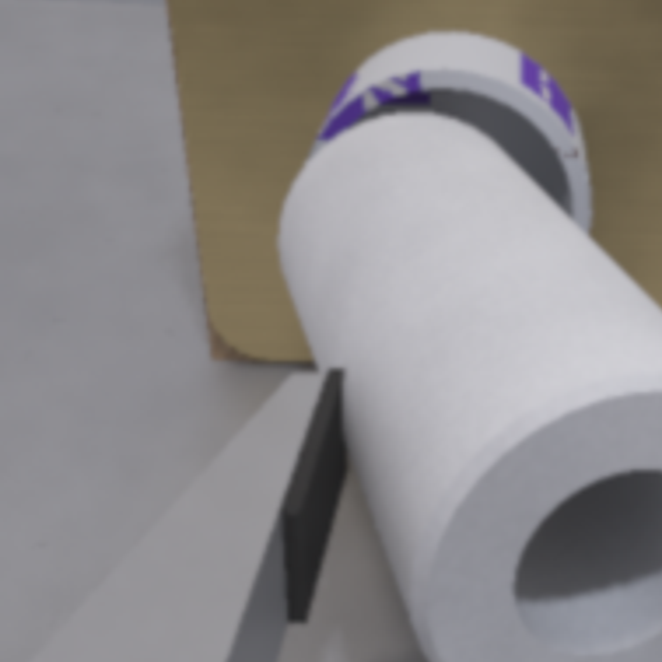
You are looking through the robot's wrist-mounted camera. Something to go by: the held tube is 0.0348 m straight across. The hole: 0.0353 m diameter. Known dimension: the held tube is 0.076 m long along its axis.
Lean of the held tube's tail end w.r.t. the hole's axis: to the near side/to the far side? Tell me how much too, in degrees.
near side, 5°
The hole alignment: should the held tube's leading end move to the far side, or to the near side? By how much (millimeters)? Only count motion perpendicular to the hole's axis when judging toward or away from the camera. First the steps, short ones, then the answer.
Tip at (409, 238), hole at (448, 211)
Gap along the axis ≈ 5.5 mm
Pushed straight in, it lands at (412, 222)
Its miss has a component of 17.9 px to the far side
Scale that way ≈ 6.59 px/mm
Offset = 17.9 / 6.59 = 2.7 mm
So: near side, 2.7 mm
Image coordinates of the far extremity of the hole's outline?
(427, 320)
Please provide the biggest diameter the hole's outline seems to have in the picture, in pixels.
253 px
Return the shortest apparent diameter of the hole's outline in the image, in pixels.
232 px
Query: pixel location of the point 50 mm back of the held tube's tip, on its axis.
(523, 415)
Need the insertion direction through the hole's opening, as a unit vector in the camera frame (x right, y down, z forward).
[-0.06, -0.48, 0.88]
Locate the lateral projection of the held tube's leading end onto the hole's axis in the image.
(445, 226)
